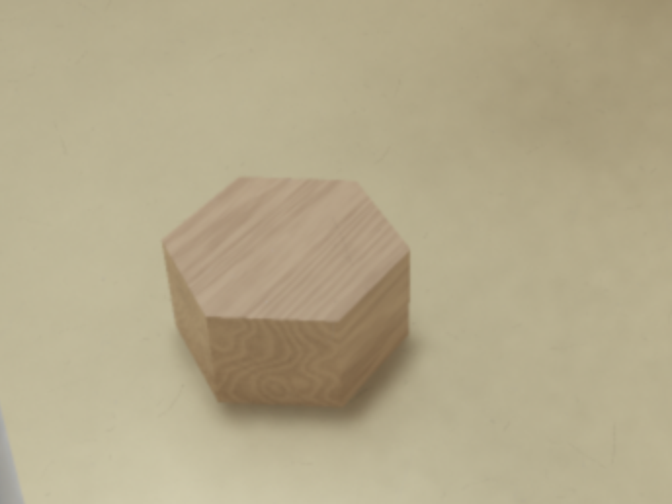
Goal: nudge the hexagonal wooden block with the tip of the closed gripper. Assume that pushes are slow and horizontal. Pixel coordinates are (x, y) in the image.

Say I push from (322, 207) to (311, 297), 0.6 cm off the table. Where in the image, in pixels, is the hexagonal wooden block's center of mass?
(289, 288)

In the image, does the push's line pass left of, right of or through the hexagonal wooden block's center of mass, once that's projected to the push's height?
Right of it

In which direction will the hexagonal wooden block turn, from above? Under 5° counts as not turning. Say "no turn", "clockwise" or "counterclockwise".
clockwise
